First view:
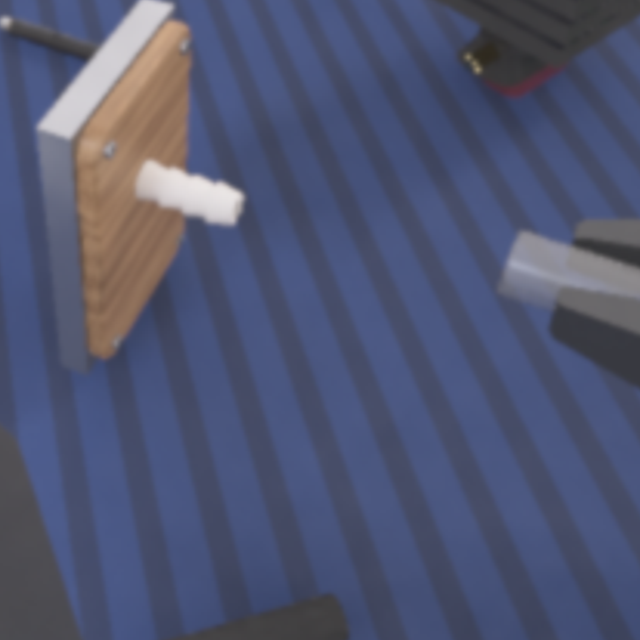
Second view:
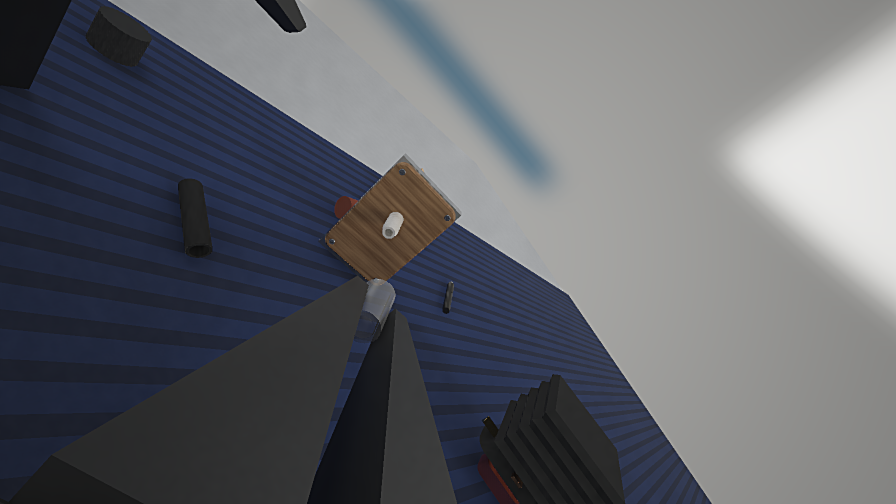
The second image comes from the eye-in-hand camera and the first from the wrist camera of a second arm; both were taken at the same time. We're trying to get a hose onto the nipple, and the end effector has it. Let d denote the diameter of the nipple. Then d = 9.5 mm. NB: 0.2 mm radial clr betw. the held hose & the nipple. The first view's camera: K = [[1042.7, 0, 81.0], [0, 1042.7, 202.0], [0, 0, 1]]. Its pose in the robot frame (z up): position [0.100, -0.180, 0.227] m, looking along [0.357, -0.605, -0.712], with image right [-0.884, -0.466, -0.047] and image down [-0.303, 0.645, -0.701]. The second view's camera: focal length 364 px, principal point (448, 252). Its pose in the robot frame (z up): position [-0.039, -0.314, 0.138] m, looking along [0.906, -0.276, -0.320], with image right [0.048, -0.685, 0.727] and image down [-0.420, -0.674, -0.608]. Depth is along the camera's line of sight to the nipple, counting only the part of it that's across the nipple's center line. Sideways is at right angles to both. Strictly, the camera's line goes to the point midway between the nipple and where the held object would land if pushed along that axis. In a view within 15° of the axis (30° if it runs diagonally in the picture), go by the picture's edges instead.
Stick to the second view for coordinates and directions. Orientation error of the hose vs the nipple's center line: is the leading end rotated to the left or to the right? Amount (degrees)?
Right, 3 degrees

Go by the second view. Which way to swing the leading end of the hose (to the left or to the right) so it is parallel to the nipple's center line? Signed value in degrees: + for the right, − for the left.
-3

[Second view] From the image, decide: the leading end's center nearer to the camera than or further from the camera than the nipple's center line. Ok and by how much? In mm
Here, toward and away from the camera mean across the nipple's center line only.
Further, 0.9 mm

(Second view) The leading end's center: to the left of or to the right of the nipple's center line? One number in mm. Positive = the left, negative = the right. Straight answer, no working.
-8.4

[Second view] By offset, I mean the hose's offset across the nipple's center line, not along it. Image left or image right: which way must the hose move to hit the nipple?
Image left

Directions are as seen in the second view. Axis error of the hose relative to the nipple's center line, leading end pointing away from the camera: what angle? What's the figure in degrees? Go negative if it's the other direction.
2
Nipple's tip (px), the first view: (236, 209)
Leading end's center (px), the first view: (508, 261)
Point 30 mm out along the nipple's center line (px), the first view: (363, 251)
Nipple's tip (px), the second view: (388, 232)
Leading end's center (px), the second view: (379, 293)
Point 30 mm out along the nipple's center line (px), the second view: (376, 255)
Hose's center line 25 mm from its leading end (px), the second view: (362, 325)
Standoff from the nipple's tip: 58.9 mm
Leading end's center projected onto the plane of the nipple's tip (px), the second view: (401, 240)
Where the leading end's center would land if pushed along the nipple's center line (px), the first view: (249, 180)
